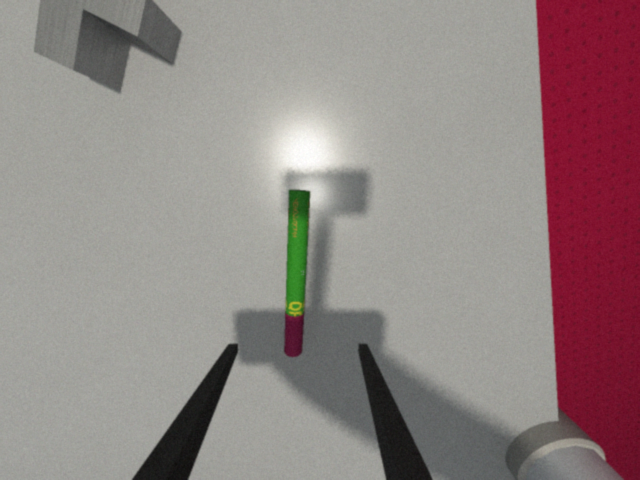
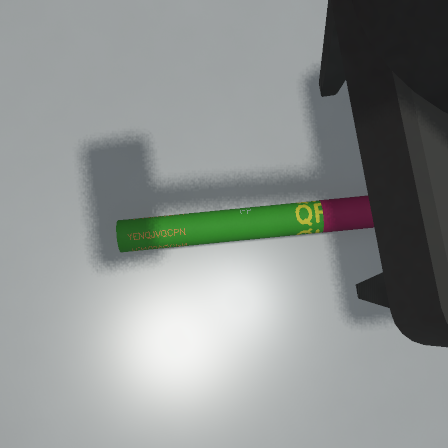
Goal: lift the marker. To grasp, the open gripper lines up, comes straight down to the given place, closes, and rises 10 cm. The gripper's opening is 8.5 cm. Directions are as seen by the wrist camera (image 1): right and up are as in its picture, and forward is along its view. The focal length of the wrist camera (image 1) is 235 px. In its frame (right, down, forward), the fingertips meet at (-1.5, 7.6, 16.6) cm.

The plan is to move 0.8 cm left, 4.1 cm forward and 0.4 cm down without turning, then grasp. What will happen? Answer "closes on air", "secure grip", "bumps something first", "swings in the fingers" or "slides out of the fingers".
secure grip

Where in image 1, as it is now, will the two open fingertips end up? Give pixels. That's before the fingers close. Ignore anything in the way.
(244, 330) and (341, 330)

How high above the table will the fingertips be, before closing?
0.5 cm

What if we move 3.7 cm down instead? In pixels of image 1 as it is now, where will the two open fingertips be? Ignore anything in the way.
(238, 399) and (358, 399)
